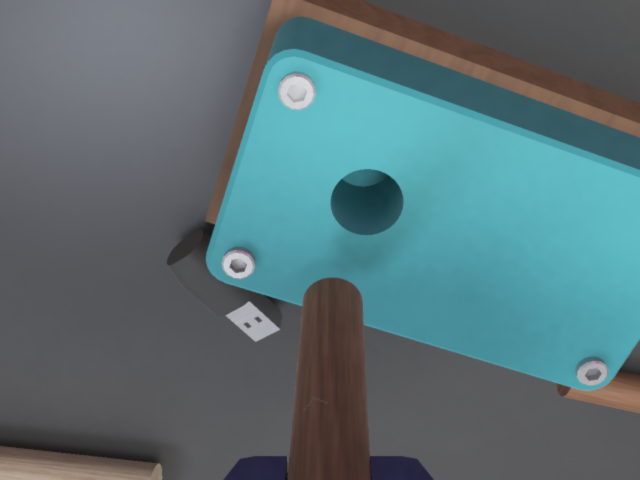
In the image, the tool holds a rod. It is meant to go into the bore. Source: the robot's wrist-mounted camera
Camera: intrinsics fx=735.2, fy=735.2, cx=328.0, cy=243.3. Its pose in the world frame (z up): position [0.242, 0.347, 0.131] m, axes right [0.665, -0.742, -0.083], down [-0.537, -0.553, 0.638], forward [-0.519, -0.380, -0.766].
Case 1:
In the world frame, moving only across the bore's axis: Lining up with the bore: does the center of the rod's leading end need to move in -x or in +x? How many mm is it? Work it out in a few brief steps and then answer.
Move right ≈ 5.8 mm, along [0.69, -0.72, -0.08]
Move away from the camera ≈ -13.4 mm, along [-0.70, -0.69, 0.19]
x: 5.8 × 0.69 + -13.4 × -0.7 = 13.4 mm
So: +x, 13.4 mm
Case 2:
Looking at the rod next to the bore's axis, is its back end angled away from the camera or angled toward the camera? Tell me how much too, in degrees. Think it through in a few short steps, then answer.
If it were straight, the rod would be seen about 33° from end-on
It's seen about 33° from end-on
Its back end leans 33 - 33 = 0°
So: 0°
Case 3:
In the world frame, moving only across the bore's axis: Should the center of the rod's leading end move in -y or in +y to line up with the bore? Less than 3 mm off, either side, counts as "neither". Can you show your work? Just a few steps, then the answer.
Move right ≈ 5.8 mm, along [0.69, -0.72, -0.08]
Move away from the camera ≈ -13.4 mm, along [-0.70, -0.69, 0.19]
y: 5.8 × -0.72 + -13.4 × -0.69 = 5.1 mm
So: +y
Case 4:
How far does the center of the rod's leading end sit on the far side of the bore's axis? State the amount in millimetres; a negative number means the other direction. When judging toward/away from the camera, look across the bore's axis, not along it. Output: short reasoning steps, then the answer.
Tip at (332, 303), bore at (366, 202)
Gap along the axis ≈ 8.1 mm
Pushed straight in, it lands at (333, 276)
Its miss has a component of 72.8 px away from the camera
Scale that way ≈ 5.43 px/mm
Offset = 72.8 / 5.43 = 13.4 mm
So: 13.4
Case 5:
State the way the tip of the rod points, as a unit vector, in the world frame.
[-0.19, -0.08, -0.98]
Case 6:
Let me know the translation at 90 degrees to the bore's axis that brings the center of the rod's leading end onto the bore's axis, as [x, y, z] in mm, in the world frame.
[13.3, 5.1, -3.0]
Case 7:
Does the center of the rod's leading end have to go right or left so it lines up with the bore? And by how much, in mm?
Right, 5.8 mm
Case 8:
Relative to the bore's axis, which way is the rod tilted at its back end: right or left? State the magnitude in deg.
0°
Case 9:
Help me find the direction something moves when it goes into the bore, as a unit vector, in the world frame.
[-0.19, -0.08, -0.98]
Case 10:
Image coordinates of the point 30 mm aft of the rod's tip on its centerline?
(330, 438)
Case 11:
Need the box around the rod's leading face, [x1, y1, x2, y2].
[302, 277, 362, 328]
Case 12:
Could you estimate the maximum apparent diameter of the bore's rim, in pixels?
73 px
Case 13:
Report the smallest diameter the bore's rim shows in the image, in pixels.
66 px
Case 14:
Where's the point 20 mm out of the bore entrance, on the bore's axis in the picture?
(371, 266)
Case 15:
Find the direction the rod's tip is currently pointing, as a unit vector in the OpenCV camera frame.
[0.02, -0.47, 0.88]
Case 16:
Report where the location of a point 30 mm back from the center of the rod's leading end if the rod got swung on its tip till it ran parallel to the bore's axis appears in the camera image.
(330, 438)
